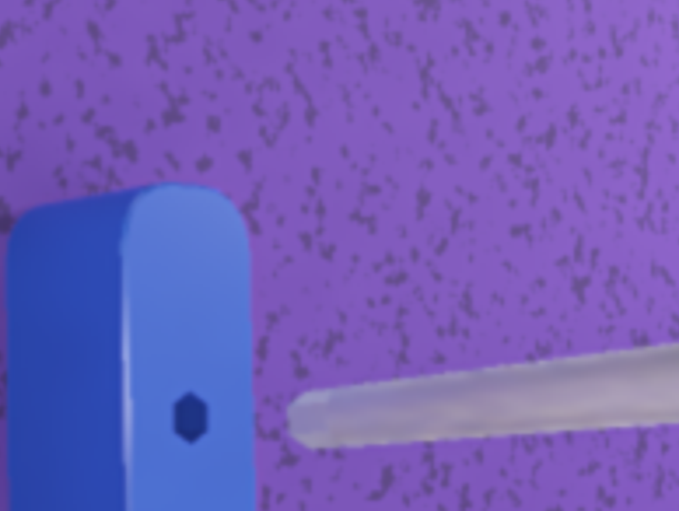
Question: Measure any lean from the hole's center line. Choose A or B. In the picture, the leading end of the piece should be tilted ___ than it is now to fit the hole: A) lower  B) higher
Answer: B
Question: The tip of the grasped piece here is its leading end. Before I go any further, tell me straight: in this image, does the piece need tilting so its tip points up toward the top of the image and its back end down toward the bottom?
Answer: Yes
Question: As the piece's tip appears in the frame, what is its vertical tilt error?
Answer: Tip tilted down
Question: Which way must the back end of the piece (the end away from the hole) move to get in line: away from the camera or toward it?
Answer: Away from the camera
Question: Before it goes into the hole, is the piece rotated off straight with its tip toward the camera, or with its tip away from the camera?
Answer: It's rotated with its tip away from the camera.
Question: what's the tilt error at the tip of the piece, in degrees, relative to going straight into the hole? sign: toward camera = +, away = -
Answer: -11°
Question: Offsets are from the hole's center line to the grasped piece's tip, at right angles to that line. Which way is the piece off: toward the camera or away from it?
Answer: Toward the camera, 3.9 mm.
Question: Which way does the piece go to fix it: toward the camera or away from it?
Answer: Away from the camera, 3.9 mm.
